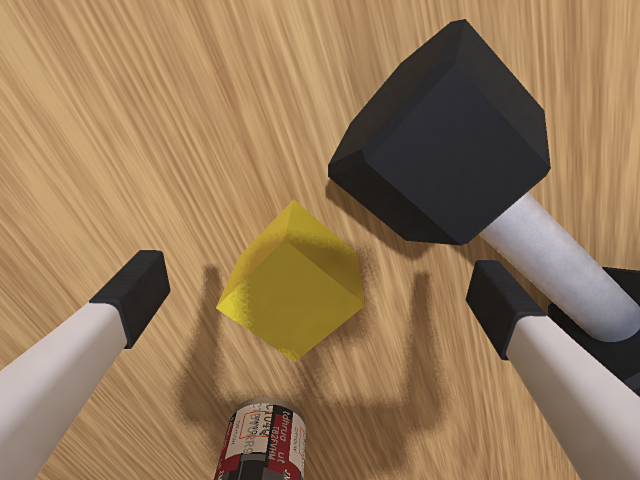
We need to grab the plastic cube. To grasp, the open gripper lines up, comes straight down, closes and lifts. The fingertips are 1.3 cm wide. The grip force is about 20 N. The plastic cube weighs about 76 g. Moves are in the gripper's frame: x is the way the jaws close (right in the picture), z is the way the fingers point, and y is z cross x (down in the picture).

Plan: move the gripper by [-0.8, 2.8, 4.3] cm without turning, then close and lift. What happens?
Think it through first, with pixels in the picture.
Open fingertips: [198, 273] and [404, 280]
Their height above the table: 2.2 cm
Way in: clear.
The fingers overlap it by 2.2 cm from their tips.
Width at the pads: 6.1 cm
Once gripped, the pads press on it head-on.
Weight: about 76 g
Center of mass: [294, 277], 0.1 cm horizontally from the middle of where it's gripped
The pads can hold that.
Answer: It's held firmly, and lifts cleanly.

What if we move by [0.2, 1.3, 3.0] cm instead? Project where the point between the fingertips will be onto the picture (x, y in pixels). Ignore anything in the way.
[322, 263]

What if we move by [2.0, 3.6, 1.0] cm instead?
[368, 341]

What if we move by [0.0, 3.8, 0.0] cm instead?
[316, 363]

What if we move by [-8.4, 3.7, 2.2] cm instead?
[118, 315]

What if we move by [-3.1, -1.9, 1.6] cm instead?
[230, 200]

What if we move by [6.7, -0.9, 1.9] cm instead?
[506, 231]

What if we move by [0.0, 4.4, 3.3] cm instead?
[317, 318]
